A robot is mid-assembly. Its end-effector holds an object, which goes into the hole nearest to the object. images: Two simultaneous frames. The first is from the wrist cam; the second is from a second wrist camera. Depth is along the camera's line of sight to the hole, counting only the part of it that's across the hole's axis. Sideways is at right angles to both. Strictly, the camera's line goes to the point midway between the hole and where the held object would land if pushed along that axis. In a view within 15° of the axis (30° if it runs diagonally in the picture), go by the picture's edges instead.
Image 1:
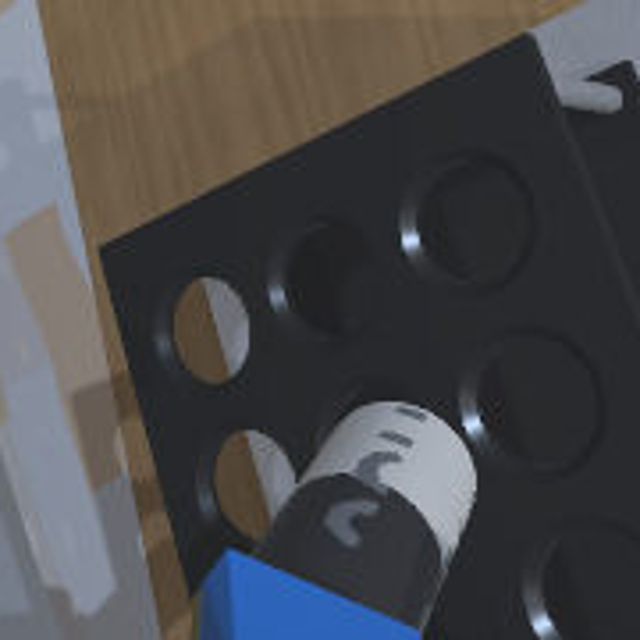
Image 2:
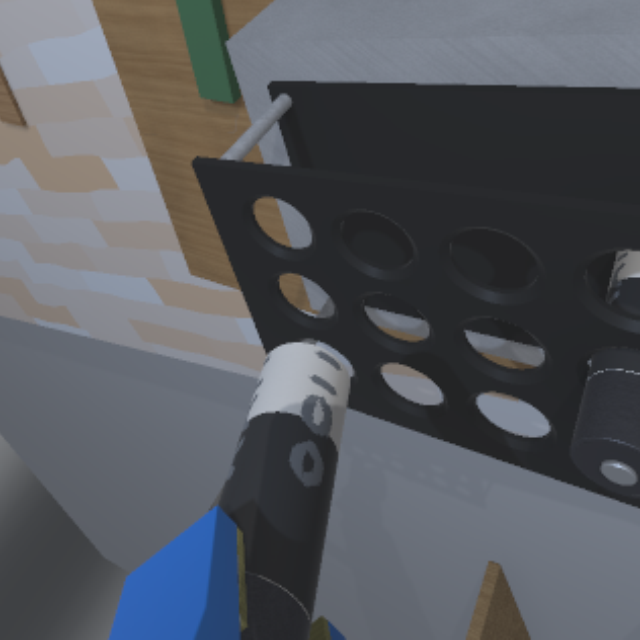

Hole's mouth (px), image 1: (529, 403)
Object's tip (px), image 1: (400, 471)
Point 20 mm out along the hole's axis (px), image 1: (468, 423)
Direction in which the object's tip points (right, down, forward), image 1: [0.37, -0.21, 0.91]
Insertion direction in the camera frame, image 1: [0.61, 0.04, 0.79]
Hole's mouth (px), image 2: (373, 245)
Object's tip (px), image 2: (306, 375)
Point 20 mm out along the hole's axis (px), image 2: (339, 302)
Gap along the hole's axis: 0.0414 m
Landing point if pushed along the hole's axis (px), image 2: (382, 245)
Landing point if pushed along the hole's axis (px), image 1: (540, 419)
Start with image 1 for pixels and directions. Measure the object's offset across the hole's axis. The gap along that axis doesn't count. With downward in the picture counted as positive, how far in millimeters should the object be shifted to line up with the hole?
-2.7 mm
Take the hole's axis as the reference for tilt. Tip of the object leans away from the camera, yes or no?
Yes
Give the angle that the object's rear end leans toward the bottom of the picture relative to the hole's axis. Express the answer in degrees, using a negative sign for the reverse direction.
20
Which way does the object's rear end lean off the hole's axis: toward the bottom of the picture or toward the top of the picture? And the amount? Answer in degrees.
Down, 20°
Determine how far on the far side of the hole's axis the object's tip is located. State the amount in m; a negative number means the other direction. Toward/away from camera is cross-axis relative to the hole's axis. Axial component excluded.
-0.0007
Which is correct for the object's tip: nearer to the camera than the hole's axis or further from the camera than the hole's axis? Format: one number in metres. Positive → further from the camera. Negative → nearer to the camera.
-0.0007
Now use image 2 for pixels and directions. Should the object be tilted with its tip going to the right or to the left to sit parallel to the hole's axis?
Right
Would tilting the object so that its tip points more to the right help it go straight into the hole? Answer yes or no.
yes
